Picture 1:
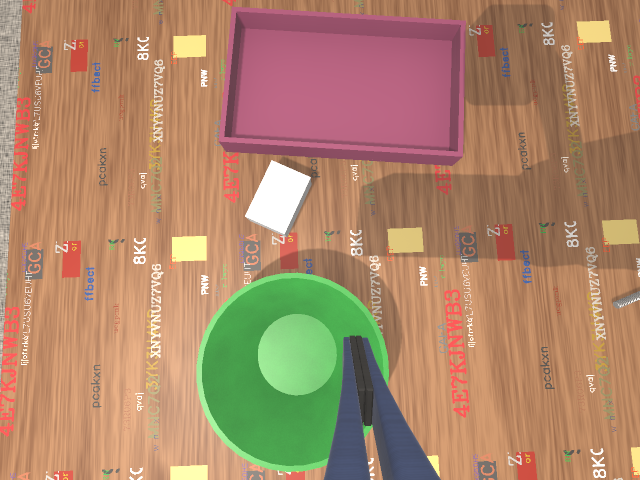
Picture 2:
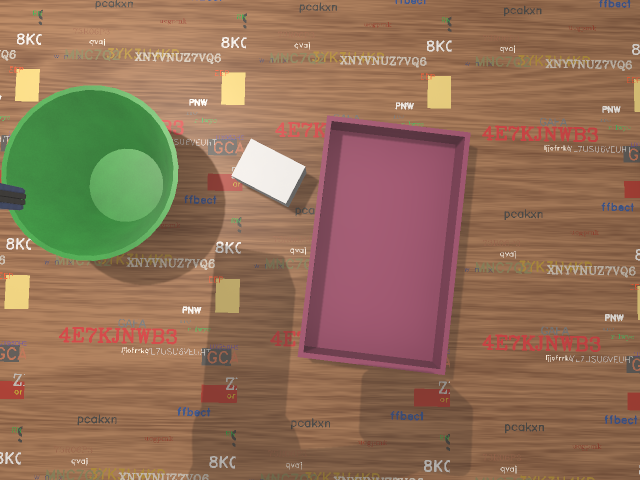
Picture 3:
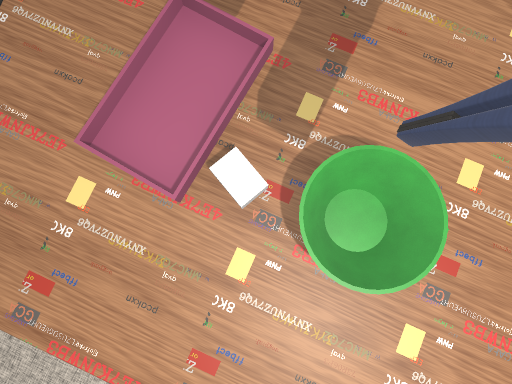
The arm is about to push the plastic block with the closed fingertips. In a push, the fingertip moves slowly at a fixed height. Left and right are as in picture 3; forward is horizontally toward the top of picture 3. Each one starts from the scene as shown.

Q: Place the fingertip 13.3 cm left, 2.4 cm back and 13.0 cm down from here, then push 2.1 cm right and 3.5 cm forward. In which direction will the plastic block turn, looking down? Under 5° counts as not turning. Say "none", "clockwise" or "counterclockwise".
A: clockwise

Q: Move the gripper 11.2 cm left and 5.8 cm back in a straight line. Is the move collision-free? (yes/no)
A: yes

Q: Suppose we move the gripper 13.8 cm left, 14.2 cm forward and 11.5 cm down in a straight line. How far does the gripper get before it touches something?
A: All the way

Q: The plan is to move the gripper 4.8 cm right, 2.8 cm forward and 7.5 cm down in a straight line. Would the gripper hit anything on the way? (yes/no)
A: no
